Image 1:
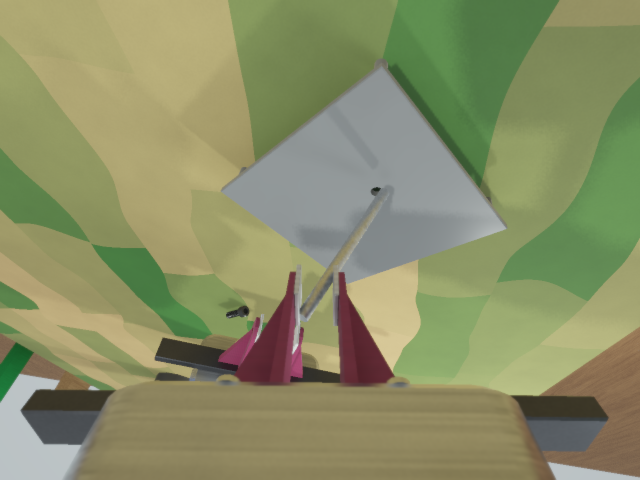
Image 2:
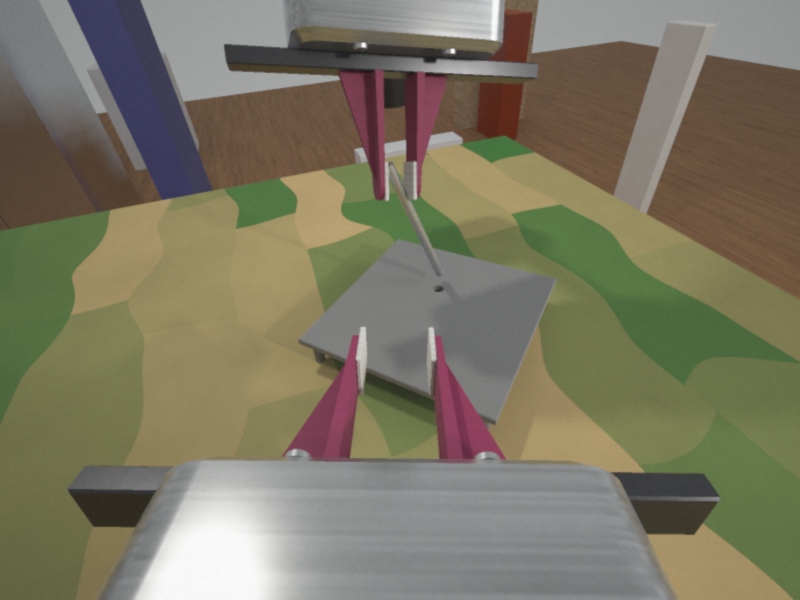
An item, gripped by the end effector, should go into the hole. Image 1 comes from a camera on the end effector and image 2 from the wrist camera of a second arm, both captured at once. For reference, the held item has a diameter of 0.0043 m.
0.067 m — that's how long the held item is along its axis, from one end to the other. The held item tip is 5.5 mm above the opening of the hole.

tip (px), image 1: (384, 192)
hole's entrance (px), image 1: (377, 191)
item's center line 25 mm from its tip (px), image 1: (358, 231)
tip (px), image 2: (439, 273)
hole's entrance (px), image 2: (438, 288)
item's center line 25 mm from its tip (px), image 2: (423, 238)
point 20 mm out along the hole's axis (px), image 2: (438, 257)
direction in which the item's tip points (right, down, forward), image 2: [0.39, 0.64, 0.66]
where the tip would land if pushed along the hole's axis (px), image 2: (439, 281)
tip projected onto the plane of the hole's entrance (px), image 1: (385, 183)
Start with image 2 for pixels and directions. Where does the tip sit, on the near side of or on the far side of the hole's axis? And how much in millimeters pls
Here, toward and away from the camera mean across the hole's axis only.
6.1 mm to the far side
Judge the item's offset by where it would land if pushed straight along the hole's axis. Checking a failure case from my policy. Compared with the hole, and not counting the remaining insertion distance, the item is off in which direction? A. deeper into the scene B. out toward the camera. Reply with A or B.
A
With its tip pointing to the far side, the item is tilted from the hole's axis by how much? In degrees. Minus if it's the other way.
7.3
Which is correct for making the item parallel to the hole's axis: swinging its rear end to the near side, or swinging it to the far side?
far side
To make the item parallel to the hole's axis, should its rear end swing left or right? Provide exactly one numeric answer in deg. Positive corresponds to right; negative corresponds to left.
19.3
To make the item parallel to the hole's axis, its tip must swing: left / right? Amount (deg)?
19.3° left
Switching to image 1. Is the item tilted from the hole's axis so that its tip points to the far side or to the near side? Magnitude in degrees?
2.1° to the far side
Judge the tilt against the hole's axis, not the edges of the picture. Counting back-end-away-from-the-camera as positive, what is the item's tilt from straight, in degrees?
-2.1 degrees
